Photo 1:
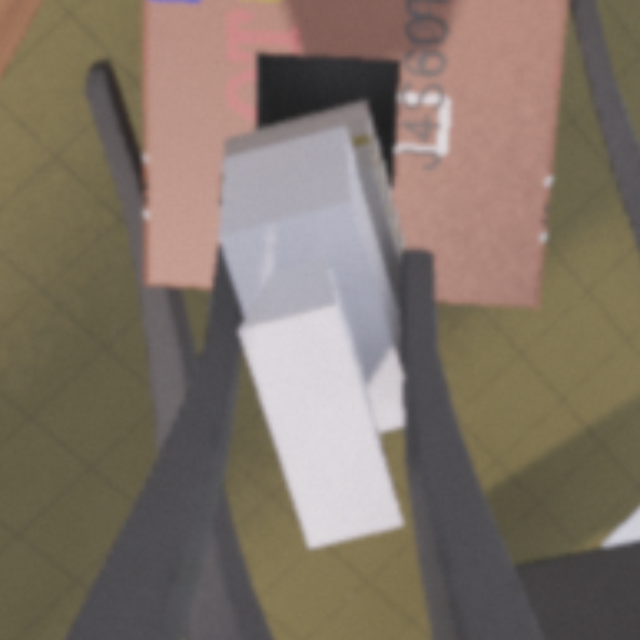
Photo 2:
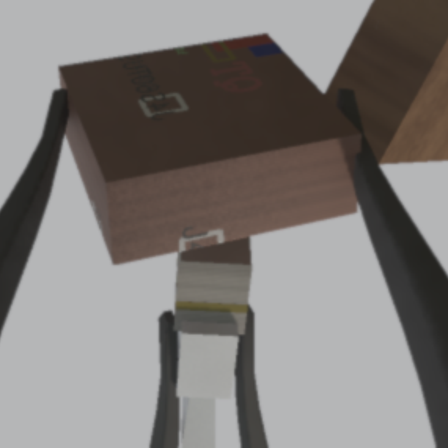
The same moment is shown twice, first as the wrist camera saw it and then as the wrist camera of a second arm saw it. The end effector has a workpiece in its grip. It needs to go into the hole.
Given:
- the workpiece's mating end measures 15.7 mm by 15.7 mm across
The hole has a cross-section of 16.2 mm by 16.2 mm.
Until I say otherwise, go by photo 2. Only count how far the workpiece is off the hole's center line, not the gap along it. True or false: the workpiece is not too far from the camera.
False
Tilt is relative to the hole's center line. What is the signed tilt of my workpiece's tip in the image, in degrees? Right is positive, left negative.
6°
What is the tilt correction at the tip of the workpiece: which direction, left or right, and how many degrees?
Left, 6°
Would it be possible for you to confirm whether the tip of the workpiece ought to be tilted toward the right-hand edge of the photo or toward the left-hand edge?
It ought to be tilted toward the left-hand edge.
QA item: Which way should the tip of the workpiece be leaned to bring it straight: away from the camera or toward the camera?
The tip should be leaned 4° away from the camera.
